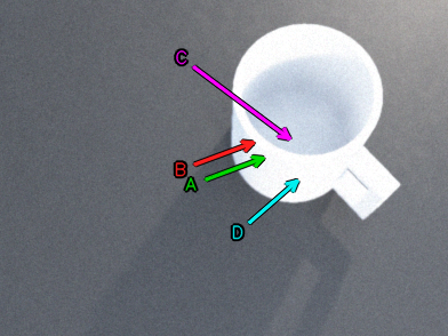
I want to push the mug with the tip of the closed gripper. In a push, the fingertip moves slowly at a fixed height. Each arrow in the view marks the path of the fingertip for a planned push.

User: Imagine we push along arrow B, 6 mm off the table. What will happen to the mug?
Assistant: It slides, and turns clockwise by about 5° (seen from above).
